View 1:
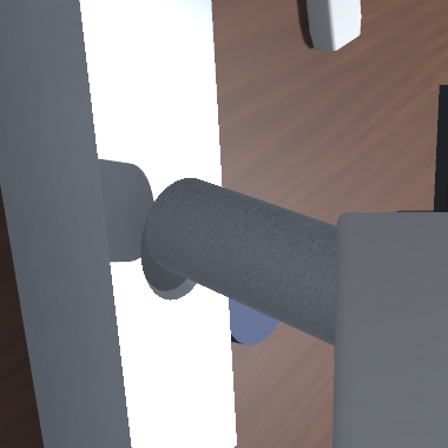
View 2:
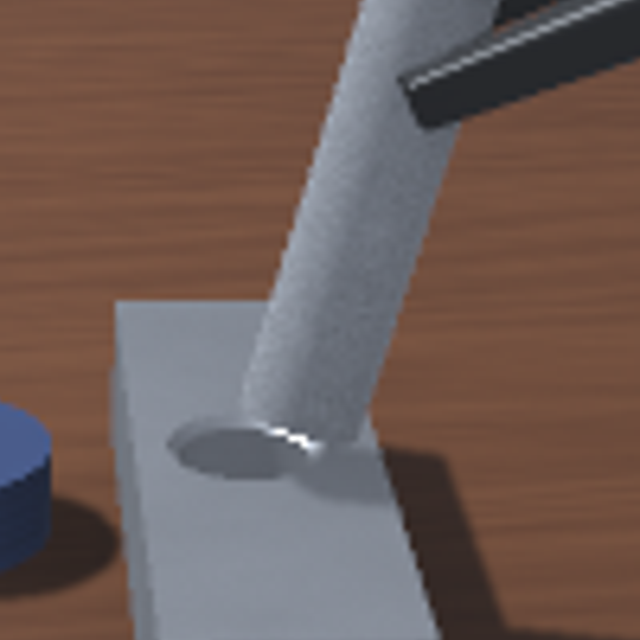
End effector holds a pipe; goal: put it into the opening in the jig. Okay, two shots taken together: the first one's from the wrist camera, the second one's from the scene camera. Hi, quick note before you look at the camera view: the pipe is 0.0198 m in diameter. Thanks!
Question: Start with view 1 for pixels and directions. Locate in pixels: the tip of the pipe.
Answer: (185, 225)
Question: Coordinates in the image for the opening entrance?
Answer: (178, 243)
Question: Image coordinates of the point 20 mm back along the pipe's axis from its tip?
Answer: (252, 251)
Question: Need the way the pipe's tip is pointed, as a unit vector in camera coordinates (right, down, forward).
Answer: [-0.75, -0.32, 0.57]
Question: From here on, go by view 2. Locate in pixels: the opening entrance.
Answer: (245, 446)
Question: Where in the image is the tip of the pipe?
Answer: (299, 418)
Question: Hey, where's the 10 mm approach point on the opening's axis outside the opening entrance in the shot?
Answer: (247, 389)
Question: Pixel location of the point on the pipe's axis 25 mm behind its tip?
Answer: (345, 272)
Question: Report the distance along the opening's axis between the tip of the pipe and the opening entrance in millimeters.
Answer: 8 mm
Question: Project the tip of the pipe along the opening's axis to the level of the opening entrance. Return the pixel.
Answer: (297, 465)
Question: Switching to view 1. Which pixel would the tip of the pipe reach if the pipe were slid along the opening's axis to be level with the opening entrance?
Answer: (152, 220)
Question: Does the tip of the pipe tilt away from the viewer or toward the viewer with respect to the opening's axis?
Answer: away
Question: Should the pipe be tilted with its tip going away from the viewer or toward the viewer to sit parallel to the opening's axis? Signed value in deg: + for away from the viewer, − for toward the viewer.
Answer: -13
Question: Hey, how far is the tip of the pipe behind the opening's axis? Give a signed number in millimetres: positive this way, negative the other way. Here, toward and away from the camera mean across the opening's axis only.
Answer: -10
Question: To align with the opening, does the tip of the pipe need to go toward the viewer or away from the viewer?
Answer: away
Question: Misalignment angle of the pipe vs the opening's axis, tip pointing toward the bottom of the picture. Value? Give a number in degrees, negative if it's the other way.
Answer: -9
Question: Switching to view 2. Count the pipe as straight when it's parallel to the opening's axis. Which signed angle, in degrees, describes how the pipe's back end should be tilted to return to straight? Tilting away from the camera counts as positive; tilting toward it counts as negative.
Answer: -6°
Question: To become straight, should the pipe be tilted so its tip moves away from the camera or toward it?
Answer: It should be tilted so its tip moves away from the camera.
